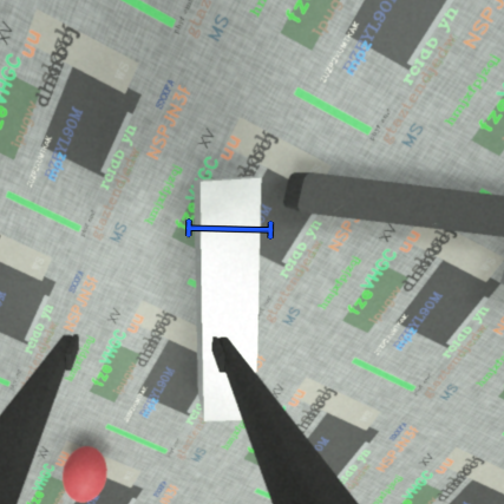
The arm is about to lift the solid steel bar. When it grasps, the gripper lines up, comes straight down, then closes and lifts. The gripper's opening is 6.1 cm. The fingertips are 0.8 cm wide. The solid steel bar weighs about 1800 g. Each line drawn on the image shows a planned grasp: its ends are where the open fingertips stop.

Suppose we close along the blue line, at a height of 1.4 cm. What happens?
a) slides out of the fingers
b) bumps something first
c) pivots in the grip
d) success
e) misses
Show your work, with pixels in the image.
Open fingertips: (188, 228) and (270, 230)
Way in: clear.
The fingers overlap it by 1.6 cm from their tips.
Width at the pads: 4.0 cm
Once gripped, the pads press on it head-on.
Weight: about 1800 g
Center of mass: (224, 302), 5.9 cm horizontally from the middle of where it's gripped
That's more twist than the pads can resist.
Answer: c
